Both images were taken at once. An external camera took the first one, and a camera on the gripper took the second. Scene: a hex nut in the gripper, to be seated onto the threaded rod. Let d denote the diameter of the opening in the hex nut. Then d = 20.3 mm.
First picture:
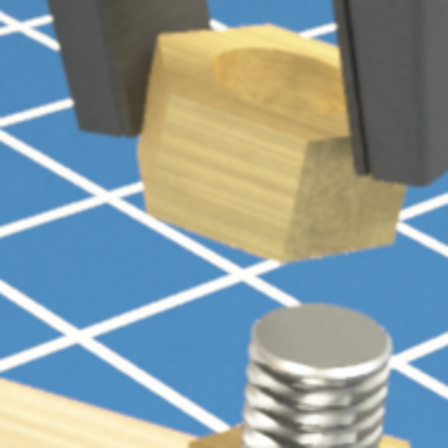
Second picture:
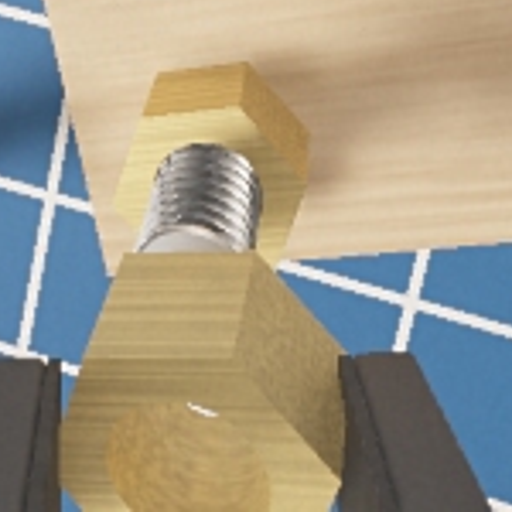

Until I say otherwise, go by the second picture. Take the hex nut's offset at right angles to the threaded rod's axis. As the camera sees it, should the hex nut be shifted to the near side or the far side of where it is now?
the far side
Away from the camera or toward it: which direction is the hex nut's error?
Toward the camera.
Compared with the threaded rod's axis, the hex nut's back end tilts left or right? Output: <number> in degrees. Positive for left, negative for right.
4
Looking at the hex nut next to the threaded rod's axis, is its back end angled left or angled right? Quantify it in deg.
left, 4°
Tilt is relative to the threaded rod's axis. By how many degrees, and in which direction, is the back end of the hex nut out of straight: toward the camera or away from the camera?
5°, away from the camera
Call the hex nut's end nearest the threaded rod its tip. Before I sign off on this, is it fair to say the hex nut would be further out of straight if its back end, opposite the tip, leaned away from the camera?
Yes
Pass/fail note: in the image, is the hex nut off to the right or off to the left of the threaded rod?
Off to the right
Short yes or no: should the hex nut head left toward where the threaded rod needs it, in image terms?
Yes
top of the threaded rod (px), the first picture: (321, 336)
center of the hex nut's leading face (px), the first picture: (262, 198)
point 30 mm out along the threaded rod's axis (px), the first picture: (342, 135)
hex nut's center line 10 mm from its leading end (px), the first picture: (277, 129)
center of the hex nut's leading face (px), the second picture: (215, 354)
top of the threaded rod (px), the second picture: (189, 285)
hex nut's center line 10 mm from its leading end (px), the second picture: (199, 421)
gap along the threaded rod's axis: 21 mm
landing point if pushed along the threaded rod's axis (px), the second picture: (231, 249)
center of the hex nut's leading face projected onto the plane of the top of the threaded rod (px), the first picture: (250, 337)
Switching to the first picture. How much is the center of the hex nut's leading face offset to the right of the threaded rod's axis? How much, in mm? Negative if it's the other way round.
-10
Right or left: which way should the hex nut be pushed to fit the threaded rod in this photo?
It should be pushed to the right.
